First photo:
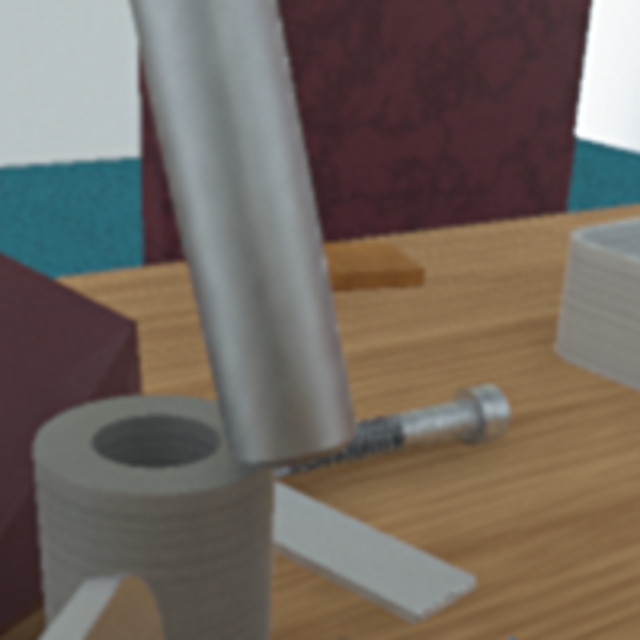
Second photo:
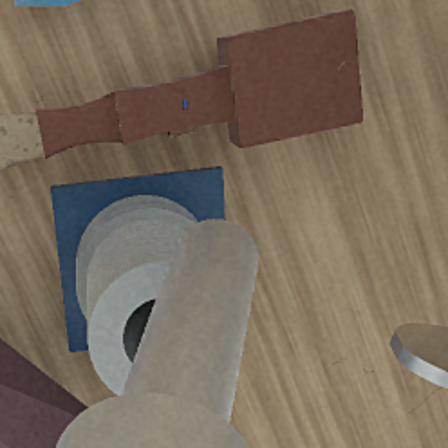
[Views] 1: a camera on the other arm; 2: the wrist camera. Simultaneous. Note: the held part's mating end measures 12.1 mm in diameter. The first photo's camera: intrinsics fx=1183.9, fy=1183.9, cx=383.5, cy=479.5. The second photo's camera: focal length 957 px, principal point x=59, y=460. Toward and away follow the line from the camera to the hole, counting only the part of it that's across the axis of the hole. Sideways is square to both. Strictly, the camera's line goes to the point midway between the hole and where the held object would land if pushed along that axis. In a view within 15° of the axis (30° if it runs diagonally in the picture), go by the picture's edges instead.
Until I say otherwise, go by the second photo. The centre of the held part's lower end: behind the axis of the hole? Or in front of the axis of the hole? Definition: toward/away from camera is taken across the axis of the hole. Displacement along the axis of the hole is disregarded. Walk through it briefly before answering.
The second photo: tip at x=216, y=256, hole at x=163, y=337
The first photo: tip at x=295, y=452, hole at x=157, y=440
Let g be the gap along the axis, d the offset away from the second photo's camera, and s the offset to the right in the second photo
s ≈ 11.6 mm
In the second photo it looks -9.0 mm out along the axis: 0.29 g + 0.95 d - 0.13 s = -9.0
In the first photo it looks -1.3 mm out along the axis: 0.91 g - 0.18 d - 0.38 s = -1.3
Solving: g = 1.7 mm, d = -8.4 mm
Answer: in front
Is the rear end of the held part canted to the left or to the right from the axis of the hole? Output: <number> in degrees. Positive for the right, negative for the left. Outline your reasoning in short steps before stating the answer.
Tip at x=216, y=256
30 mm back along its center line: x=189, y=356
If it were straight, that would be at x=250, y=310
The difference has a component of 74.2 px to the left
At about 8.73 px/mm, that's 74.2 / 8.73 = 8.5 mm
Its rear end leans asin(8.5 / 30) = 16° that way, so its tip points to the right
Answer: -16
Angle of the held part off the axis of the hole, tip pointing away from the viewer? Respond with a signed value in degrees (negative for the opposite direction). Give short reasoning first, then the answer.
Tip at x=216, y=256
30 mm back along its center line: x=189, y=356
If it were straight, that would be at x=250, y=310
The difference has a component of 21.5 px away from the viewer
At about 8.14 px/mm, that's 21.5 / 8.14 = 2.6 mm
Its rear end leans asin(2.6 / 30) = 5° that way, so its tip points toward the viewer
Answer: -5
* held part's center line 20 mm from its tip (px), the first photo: x=251, y=236
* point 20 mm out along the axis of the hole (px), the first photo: x=152, y=236
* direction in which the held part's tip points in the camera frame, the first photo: [0.18, 0.95, 0.27]
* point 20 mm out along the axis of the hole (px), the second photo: x=176, y=380
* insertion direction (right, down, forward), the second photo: [0.02, -0.40, 0.92]
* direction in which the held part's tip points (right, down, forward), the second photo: [0.24, -0.57, 0.79]
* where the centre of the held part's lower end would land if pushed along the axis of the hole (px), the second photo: x=214, y=254
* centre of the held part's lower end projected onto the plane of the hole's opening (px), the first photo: x=295, y=468
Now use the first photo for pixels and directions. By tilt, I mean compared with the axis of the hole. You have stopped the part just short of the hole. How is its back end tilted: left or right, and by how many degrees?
Left, 12°
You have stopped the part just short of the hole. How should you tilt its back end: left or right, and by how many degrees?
Right, 12°
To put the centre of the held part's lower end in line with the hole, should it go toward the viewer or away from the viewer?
away
